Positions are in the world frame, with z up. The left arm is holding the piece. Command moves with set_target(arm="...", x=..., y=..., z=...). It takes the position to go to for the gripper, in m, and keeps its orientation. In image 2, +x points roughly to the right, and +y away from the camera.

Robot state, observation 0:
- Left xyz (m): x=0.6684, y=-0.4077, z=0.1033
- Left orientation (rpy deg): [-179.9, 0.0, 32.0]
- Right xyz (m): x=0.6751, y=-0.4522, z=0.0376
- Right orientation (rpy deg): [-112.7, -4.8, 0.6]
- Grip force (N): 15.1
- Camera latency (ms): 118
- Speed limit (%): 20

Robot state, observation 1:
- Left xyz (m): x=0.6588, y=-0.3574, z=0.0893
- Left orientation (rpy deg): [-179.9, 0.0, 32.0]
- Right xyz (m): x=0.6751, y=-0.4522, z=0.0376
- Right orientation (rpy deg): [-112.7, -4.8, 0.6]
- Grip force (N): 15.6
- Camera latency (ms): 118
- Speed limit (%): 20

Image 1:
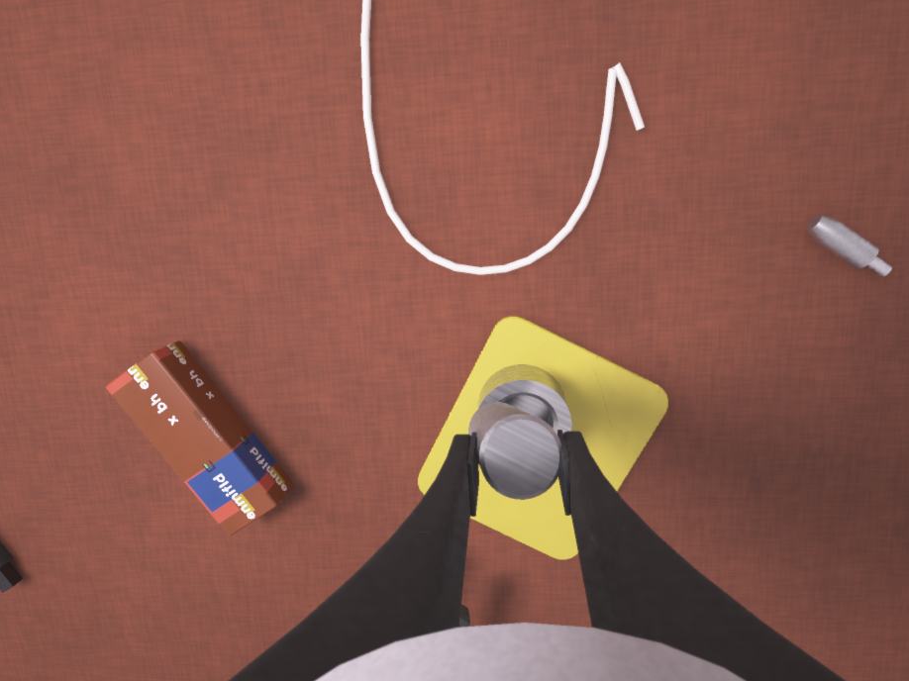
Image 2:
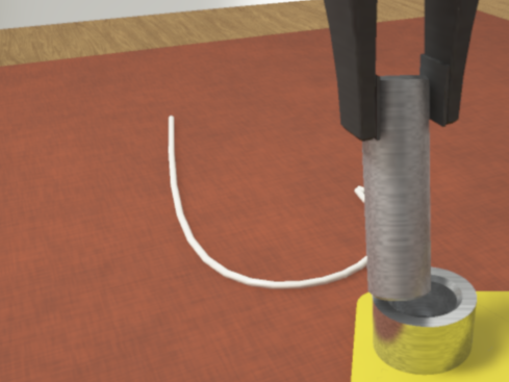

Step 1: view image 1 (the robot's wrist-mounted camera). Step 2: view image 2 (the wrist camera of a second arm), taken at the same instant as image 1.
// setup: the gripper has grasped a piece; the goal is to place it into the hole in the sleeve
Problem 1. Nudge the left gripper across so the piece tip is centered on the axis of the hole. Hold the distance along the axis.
set_target(arm="left", x=0.6682, y=-0.3517, z=0.0893)
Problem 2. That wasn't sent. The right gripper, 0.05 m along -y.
set_target(arm="right", x=0.6751, y=-0.5022, z=0.0376)
